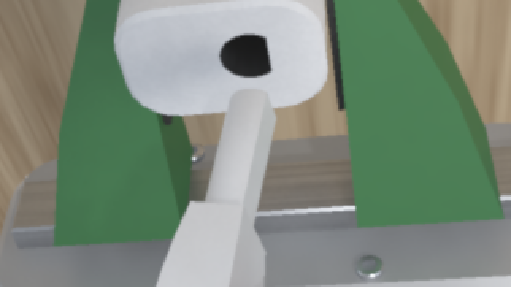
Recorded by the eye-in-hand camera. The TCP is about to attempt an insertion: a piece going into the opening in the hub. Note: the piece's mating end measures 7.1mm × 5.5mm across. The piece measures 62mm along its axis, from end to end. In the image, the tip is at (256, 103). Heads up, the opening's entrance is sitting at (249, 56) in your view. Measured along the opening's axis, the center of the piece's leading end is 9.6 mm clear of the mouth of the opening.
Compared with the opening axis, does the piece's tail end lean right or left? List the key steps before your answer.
Tip at (256, 103)
20 mm back along its center line: (225, 243)
If it were straight, that would be at (254, 230)
The difference has a component of 28.8 px left
At about 8.59 px/mm, that's 28.8 / 8.59 = 3.4 mm
Its tail end leans asin(3.4 / 20) = 10° that way, so its tip points right
Answer: Left
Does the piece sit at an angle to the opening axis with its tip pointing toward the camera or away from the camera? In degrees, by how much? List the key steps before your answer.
Tip at (256, 103)
20 mm back along its center line: (225, 243)
If it were straight, that would be at (254, 230)
The difference has a component of 18.2 px away from the camera
At about 5.01 px/mm, that's 18.2 / 5.01 = 3.6 mm
Its tail end leans asin(3.6 / 20) = 10° that way, so its tip points toward the camera
Answer: Toward, 10°
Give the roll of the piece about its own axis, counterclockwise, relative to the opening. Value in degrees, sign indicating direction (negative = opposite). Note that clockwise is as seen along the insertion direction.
4
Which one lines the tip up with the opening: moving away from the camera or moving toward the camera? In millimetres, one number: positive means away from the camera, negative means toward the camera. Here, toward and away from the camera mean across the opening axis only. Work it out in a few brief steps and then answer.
Tip at (256, 103), opening at (249, 56)
Gap along the axis ≈ 9.6 mm
Pushed straight in, it lands at (257, 51)
Its miss has a component of 4.9 px toward the camera
Scale that way ≈ 5.31 px/mm
Offset = 4.9 / 5.31 = 0.9 mm
Answer: 0.9
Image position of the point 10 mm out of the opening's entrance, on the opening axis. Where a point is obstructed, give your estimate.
(248, 110)
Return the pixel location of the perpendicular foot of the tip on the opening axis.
(248, 108)
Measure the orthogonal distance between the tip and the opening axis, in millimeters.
1.4 mm
